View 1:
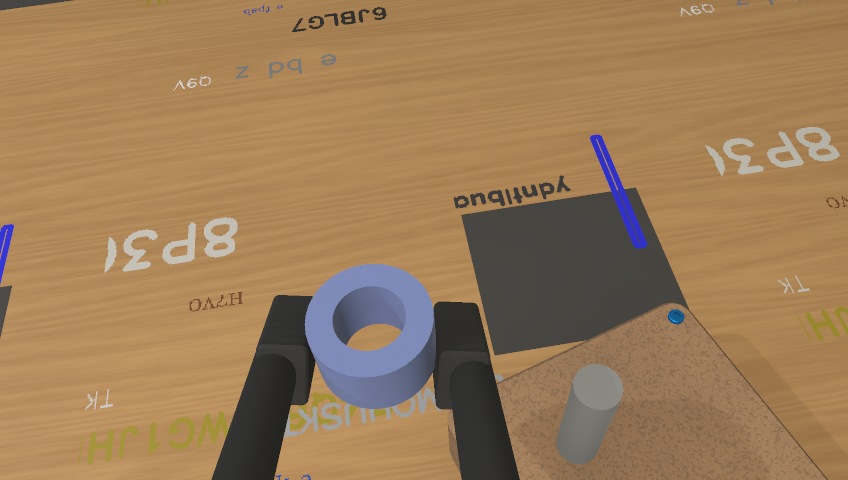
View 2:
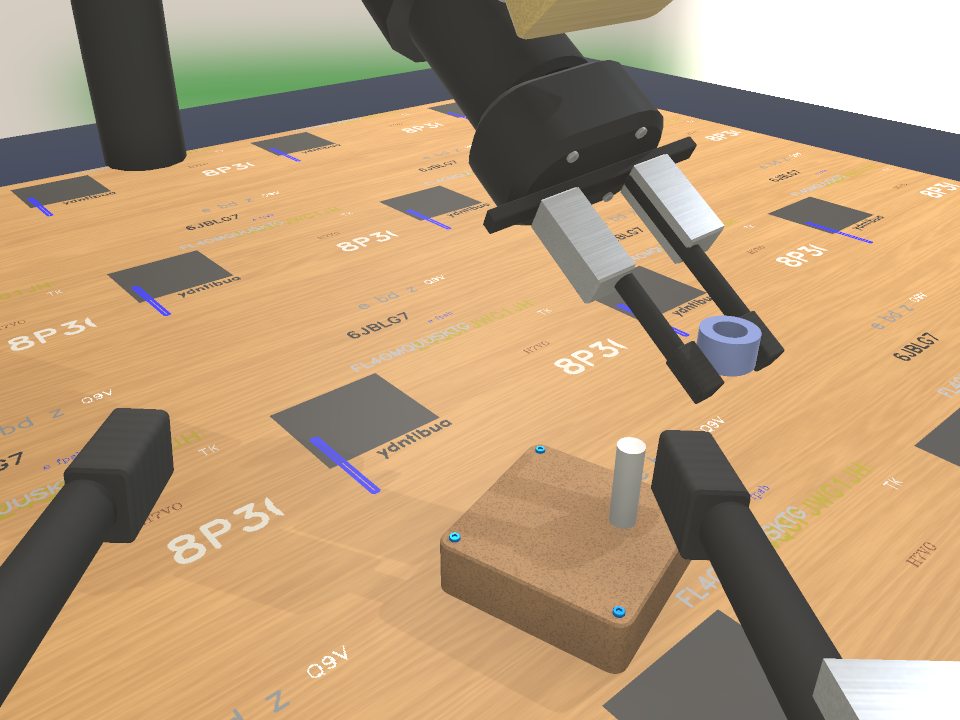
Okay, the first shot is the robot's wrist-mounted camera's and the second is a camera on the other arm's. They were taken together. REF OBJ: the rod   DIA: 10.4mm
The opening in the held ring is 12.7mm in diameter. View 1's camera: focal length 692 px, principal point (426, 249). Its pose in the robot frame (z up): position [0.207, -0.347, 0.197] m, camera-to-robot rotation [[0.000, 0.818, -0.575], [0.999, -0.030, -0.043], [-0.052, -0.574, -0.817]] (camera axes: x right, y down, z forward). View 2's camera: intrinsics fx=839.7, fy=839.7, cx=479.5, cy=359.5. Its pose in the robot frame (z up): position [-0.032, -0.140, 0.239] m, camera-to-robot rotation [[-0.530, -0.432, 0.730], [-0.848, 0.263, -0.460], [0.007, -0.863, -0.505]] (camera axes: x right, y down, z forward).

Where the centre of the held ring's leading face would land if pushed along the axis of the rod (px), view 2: (716, 408)
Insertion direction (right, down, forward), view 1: [0.05, 0.57, 0.82]
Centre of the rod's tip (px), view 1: (598, 386)
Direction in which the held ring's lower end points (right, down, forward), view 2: [-0.01, 0.86, 0.51]
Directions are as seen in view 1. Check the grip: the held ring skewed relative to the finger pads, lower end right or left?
Right
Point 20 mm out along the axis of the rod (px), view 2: (637, 399)
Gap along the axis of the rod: 21.0 mm
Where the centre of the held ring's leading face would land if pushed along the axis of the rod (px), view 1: (388, 398)
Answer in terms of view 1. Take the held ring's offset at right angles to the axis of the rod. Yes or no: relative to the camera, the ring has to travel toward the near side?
No
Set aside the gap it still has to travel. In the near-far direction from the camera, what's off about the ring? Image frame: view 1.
It's too near the camera.
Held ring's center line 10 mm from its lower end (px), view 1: (371, 327)
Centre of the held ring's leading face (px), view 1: (377, 353)
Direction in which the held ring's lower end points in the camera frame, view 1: [0.05, 0.57, 0.82]
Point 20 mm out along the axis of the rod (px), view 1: (614, 342)
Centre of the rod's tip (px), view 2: (631, 445)
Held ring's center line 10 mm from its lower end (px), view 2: (728, 338)
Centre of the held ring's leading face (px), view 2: (724, 361)
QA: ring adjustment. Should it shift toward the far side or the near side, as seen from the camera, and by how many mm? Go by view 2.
Near side, 33.9 mm
